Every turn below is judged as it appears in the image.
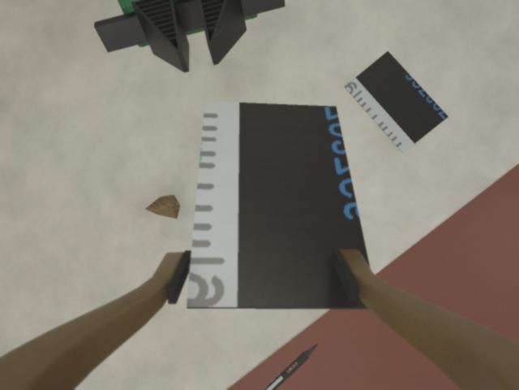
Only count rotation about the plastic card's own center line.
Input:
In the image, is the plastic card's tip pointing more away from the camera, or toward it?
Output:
away
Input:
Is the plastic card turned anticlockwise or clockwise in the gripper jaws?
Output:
clockwise
